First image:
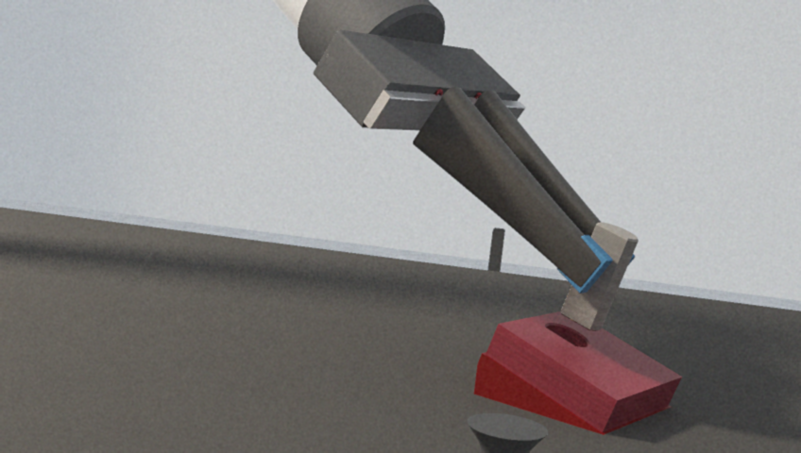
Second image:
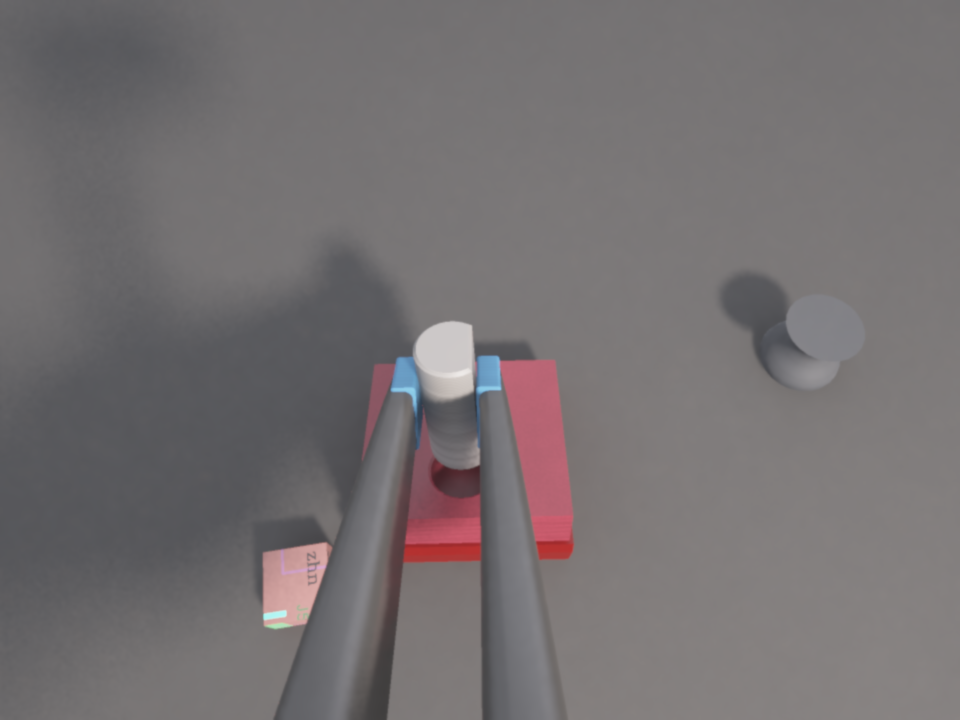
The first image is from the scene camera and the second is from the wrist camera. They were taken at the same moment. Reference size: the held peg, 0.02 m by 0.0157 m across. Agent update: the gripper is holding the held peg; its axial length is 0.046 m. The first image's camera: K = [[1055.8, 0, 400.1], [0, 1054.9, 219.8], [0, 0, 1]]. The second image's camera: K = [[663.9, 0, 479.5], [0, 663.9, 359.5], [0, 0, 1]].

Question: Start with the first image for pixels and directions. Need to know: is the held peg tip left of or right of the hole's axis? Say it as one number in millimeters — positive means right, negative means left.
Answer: 3

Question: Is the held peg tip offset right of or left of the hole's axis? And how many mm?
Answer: 3 mm right

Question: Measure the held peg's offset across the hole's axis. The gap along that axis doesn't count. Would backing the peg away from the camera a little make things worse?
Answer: No

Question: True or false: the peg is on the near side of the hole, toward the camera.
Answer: True

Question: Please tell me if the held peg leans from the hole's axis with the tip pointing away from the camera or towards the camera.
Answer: towards

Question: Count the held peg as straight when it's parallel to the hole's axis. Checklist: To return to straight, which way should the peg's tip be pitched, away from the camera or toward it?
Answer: The tip should be pitched 2° away from the camera.

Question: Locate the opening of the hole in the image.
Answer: [567, 334]

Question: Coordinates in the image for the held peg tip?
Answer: [580, 321]

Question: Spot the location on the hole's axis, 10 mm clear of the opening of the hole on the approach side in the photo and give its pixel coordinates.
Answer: [575, 316]

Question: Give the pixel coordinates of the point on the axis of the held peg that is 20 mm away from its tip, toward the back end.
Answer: [596, 282]

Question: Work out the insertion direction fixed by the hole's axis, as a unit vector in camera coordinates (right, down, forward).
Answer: [-0.33, 0.90, 0.29]

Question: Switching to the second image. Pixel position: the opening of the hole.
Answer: [462, 468]

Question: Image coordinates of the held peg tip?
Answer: [462, 443]

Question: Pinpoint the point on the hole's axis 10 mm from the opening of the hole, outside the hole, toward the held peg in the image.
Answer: [460, 450]

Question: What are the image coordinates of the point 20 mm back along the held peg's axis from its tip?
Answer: [457, 405]

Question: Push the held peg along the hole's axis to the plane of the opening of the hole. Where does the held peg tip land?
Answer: [463, 459]

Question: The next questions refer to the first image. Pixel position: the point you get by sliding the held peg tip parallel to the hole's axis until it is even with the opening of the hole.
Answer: [572, 338]

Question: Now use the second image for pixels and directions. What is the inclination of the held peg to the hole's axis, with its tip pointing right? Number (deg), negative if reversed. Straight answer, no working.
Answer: 2

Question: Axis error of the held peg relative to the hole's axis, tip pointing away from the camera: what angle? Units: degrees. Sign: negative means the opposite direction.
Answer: 2

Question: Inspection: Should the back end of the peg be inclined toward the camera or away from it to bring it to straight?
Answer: The back end should be inclined 2° away from the camera.
